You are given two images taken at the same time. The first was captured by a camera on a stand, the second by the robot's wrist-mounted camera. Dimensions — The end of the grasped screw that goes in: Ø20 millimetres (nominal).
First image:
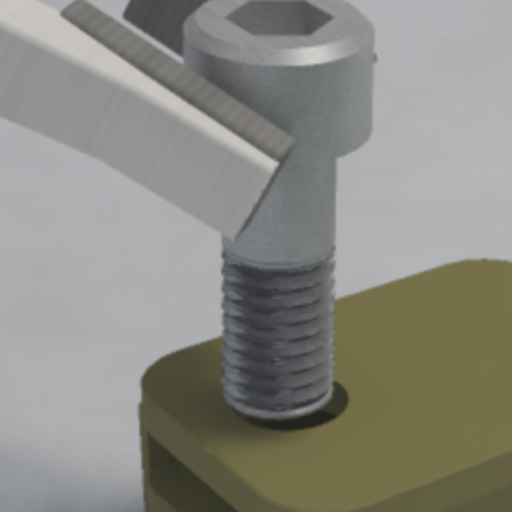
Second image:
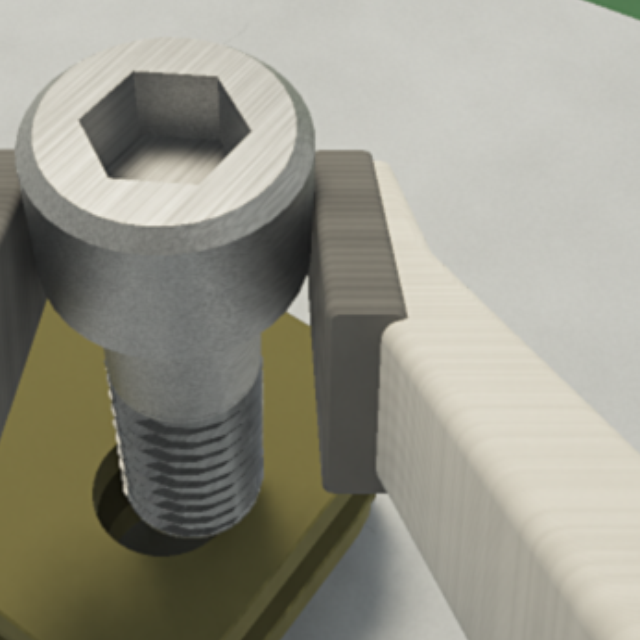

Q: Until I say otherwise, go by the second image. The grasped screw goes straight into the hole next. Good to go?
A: No. Shift the grasped screw 4.3 mm left and 1.0 mm away from the camera. Then guide it straight in.
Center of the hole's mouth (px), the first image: (290, 400)
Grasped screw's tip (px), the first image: (277, 392)
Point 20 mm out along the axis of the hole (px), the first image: (287, 301)
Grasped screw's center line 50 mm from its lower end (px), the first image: (278, 134)
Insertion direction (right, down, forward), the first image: [-0.03, 0.89, 0.46]
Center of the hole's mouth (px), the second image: (165, 488)
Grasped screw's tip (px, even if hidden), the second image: (194, 478)
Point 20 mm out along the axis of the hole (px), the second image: (157, 416)
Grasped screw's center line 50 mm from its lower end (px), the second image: (175, 254)
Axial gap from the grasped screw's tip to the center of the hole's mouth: 3.9 mm
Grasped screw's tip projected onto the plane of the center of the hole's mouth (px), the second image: (195, 491)
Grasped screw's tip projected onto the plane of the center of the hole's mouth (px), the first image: (278, 411)
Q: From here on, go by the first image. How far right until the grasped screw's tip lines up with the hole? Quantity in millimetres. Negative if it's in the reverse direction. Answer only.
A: 2.1
